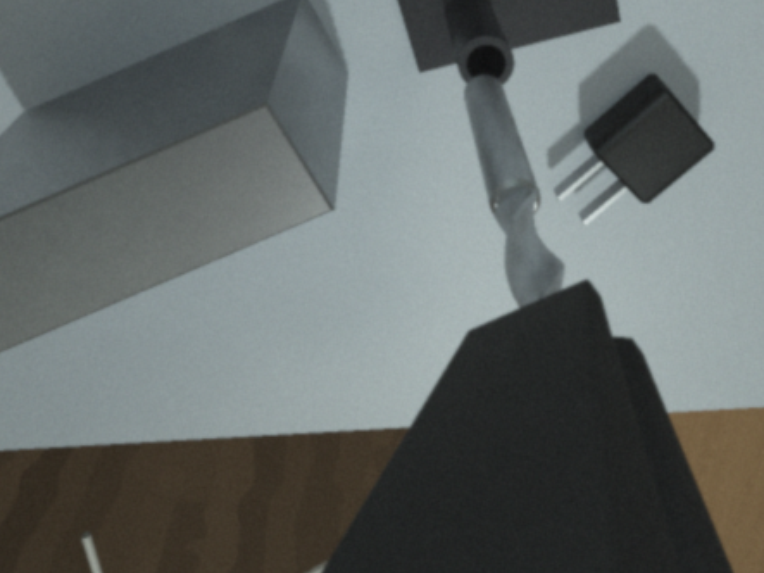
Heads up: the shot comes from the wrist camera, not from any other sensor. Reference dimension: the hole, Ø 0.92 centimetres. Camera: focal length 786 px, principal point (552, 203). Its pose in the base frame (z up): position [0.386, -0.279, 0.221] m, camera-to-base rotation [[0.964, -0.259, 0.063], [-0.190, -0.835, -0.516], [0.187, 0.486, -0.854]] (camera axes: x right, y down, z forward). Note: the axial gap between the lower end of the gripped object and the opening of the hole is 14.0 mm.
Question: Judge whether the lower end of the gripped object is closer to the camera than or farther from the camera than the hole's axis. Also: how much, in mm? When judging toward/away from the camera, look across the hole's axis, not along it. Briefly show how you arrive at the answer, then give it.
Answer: Leading end at (483, 92), hole at (486, 63)
Gap along the axis ≈ 14.0 mm
Pushed straight in, it lands at (476, 70)
Its miss has a component of 3.2 px farther from the camera
Scale that way ≈ 4.16 px/mm
Offset = 3.2 / 4.16 = 0.8 mm
=> farther, 0.8 mm
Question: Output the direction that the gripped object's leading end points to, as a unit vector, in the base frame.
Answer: [0.00, 0.03, -1.00]
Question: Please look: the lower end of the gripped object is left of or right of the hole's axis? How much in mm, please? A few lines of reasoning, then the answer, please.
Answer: Leading end at (483, 92), hole at (486, 63)
Gap along the axis ≈ 14.0 mm
Pushed straight in, it lands at (476, 70)
Its miss has a component of 11.1 px left
Scale that way ≈ 4.36 px/mm
Offset = 11.1 / 4.36 = 2.5 mm
=> left, 2.5 mm
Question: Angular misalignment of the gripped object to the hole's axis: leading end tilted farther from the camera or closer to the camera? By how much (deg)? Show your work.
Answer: If it were straight, the gripped object would be seen about 22° from end-on
It's seen about 24° from end-on
Its back end leans 24 - 22 = 2° farther from the camera, so its leading end points closer to the camera
=> closer, 2 degrees
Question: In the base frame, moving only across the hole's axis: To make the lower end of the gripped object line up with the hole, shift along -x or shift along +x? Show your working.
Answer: Move right ≈ 2.5 mm, along [1.00, 0.06, 0.00]
Move farther from the camera ≈ -0.8 mm, along [0.06, -1.00, 0.00]
x: 2.5 × 1.0 + -0.8 × 0.06 = 2.5 mm
=> +x
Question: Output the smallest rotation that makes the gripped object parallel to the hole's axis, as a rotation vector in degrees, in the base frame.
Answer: [-2, 0, 0]
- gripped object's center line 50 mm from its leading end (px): (519, 215)
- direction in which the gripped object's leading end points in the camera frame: [-0.19, -0.52, 0.84]
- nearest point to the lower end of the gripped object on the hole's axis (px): (493, 85)
